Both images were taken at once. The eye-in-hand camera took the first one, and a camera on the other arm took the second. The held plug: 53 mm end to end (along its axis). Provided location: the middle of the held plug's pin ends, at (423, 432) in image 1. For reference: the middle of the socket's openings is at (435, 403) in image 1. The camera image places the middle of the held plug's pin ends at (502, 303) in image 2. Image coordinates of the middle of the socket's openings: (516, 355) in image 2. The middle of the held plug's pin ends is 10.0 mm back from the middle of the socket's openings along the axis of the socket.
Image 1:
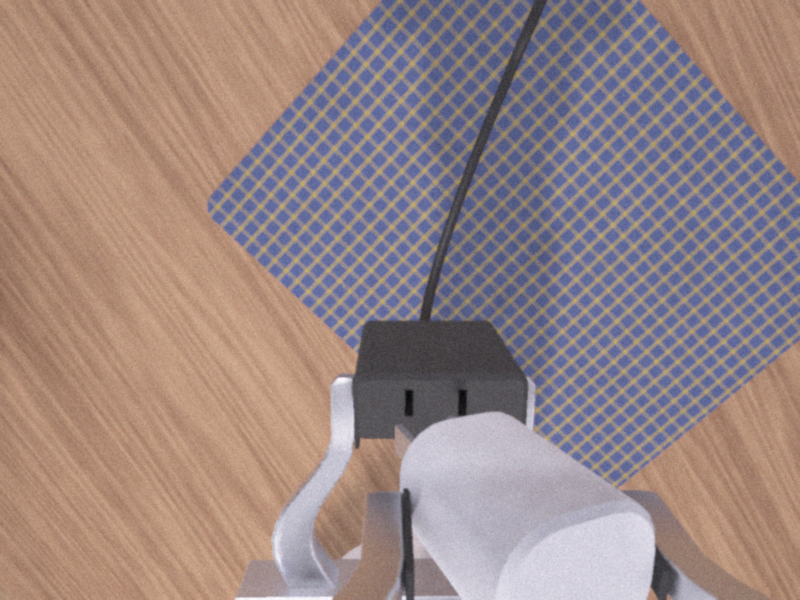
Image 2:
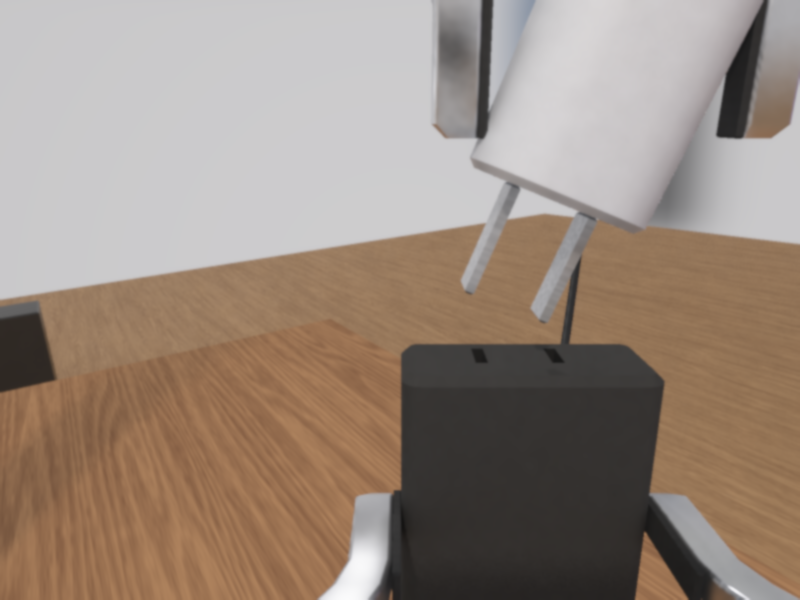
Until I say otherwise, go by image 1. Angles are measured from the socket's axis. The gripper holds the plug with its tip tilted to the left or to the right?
The tip is tilted to the left.
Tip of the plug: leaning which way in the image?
Left
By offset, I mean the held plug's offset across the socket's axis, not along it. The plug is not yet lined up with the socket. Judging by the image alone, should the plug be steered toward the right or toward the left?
Toward the right
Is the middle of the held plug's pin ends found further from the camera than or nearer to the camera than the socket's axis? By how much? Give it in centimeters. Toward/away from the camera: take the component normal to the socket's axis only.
0.21 cm further
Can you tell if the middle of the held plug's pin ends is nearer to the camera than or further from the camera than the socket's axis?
further
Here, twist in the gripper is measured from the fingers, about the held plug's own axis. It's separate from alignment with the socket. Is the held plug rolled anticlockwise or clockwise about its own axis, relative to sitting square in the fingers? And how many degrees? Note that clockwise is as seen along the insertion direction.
0°
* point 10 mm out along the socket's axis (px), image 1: (439, 421)
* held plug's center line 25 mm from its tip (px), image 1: (481, 488)
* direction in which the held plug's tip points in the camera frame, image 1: [-0.39, -0.21, 0.90]
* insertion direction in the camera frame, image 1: [-0.02, -0.23, 0.97]
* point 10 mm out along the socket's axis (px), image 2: (519, 299)
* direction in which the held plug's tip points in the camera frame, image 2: [-0.37, 0.89, 0.25]
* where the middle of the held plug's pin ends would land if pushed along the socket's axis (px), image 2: (499, 361)
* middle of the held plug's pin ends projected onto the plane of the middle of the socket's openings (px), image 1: (421, 413)
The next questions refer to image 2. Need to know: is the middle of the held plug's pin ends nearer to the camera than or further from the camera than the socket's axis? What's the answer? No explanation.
nearer
